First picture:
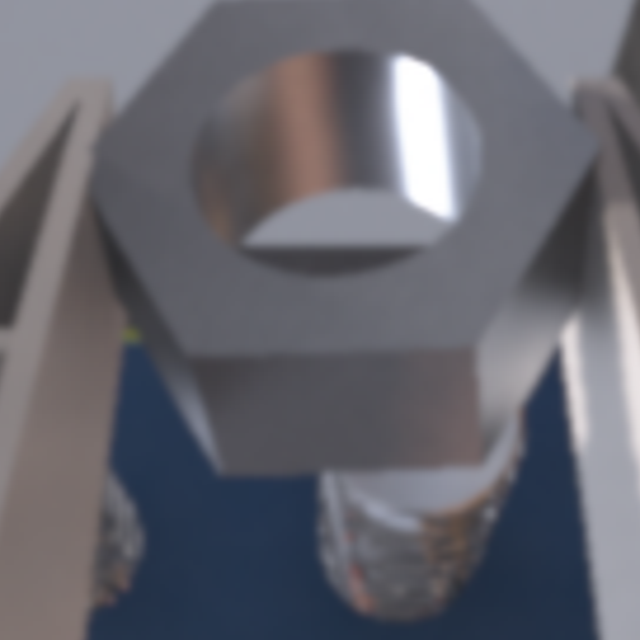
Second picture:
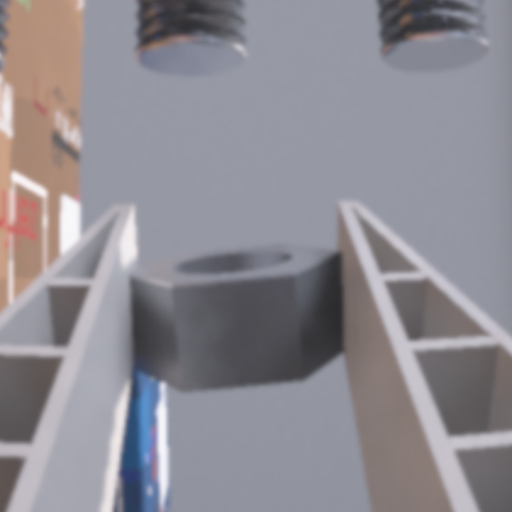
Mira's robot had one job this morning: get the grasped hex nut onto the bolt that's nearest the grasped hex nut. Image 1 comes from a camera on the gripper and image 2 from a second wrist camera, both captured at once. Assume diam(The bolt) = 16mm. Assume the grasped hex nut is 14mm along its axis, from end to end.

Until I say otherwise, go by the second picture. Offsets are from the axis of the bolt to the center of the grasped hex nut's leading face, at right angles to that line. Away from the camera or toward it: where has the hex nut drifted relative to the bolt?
Away from it
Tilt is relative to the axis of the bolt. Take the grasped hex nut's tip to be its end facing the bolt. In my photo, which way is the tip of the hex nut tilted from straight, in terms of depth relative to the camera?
Toward the camera
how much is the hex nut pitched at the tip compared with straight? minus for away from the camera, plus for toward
+15°
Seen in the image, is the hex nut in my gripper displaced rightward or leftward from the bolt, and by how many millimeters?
Rightward, 5.3 mm
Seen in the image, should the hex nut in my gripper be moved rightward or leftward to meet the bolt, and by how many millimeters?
Leftward, 5.3 mm
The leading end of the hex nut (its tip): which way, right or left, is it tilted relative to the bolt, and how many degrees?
Left, 5°
